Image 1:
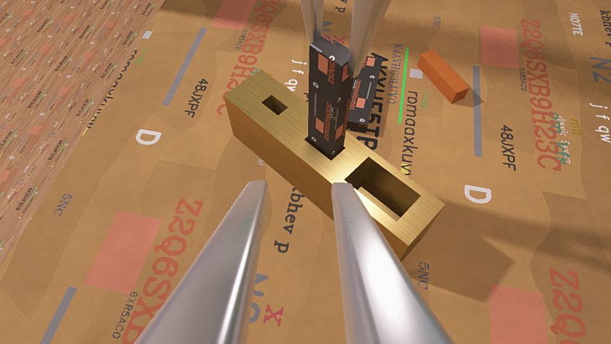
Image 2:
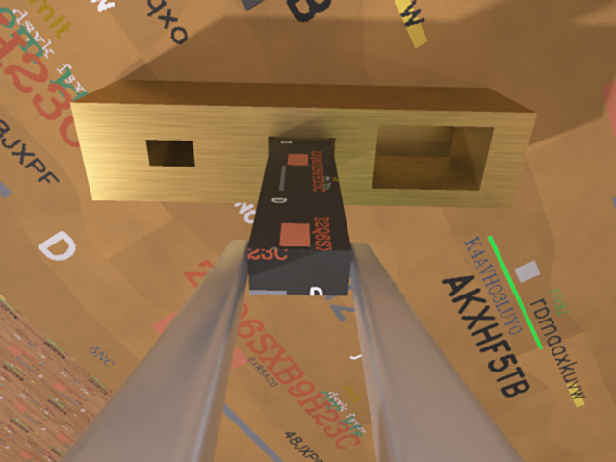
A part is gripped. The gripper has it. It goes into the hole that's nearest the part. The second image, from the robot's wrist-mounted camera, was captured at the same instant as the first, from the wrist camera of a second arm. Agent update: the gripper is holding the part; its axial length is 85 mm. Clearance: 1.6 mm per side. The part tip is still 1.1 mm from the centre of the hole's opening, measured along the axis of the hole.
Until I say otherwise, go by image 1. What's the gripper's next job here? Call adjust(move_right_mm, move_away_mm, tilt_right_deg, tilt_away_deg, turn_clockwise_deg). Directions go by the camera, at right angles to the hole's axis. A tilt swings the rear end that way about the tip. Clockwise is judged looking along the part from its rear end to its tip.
adjust(-0.5, -0.7, 0, 0, 0)
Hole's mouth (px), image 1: [324, 143]
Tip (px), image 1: [325, 141]
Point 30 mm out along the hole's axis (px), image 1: [326, 117]
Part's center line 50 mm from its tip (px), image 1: [329, 94]
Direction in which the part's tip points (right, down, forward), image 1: [0.00, 0.52, 0.86]
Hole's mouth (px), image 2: [301, 156]
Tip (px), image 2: [301, 155]
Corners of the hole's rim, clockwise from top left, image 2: [267, 136], [335, 137], [333, 175], [268, 173]
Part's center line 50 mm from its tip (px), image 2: [300, 208]
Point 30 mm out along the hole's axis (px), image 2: [300, 184]
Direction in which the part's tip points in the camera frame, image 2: [0.00, -0.48, 0.87]
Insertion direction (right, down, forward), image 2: [0.00, -0.48, 0.87]
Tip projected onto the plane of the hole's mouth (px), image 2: [301, 154]
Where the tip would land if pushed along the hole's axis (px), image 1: [325, 142]
